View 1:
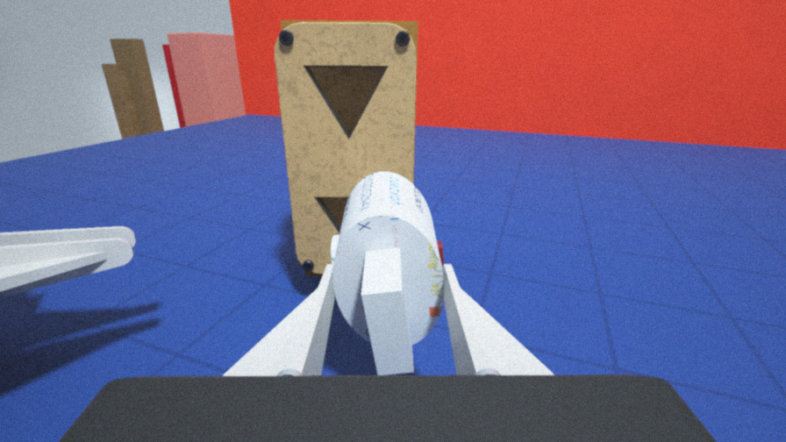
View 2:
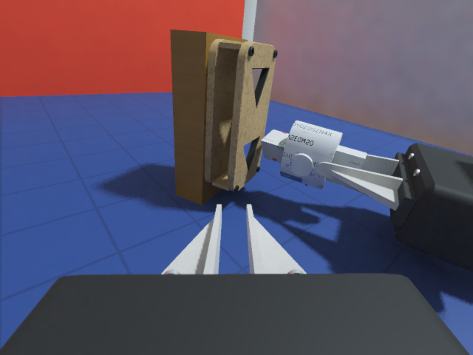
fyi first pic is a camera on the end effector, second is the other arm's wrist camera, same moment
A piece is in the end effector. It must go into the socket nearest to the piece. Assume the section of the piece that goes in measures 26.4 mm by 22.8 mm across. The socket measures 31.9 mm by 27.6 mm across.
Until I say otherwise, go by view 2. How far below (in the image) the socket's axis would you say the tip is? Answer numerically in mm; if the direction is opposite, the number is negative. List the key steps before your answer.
Tip at (265, 142), socket at (250, 151)
Gap along the axis ≈ 6.0 mm
Pushed straight in, it lands at (259, 140)
Its miss has a component of 12.8 px up in the image
Scale that way ≈ 1.16 px/mm
Offset = 12.8 / 1.16 = 11.0 mm
Answer: -11.0
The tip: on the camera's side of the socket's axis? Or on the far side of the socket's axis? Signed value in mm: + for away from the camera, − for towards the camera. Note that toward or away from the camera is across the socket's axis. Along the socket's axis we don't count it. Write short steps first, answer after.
View 2: tip at (265, 142), socket at (250, 151)
View 1: tip at (389, 210), socket at (352, 216)
Let g be the gap along the axis, d the offset away from view 2's camera, and s the offset downward in view 2
s ≈ -11.0 mm
In view 2 it looks 10.5 mm out along the axis: 0.94 g + 0.35 d + 0.01 s = 10.5
In view 1 it looks 15.7 mm across the axis (right is positive): 0.99 d - 0.17 s = 15.7
Solving: g = 6.1 mm, d = 14.0 mm
Answer: 14.0
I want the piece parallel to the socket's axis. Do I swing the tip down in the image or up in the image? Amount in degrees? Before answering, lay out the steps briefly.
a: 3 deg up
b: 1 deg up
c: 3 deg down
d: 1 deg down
Tip at (265, 142)
50 mm back along its center line: (322, 160)
If it were straight, that would be at (323, 157)
The difference has a component of 3.1 px down in the image
At about 1.26 px/mm, that's 3.1 / 1.26 = 2.5 mm
Its back end leans asin(2.5 / 50) = 3° that way, so its tip points up in the image
Answer: c
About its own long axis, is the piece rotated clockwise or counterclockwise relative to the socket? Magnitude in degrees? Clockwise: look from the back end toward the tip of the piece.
Counterclockwise, 8 deg
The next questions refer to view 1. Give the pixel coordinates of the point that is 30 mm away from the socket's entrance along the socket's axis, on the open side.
(346, 246)
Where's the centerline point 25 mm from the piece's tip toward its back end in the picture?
(389, 237)
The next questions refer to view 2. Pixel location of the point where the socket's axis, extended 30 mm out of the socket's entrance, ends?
(284, 161)
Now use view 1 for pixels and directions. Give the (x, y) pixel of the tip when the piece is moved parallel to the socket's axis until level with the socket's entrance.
(389, 206)
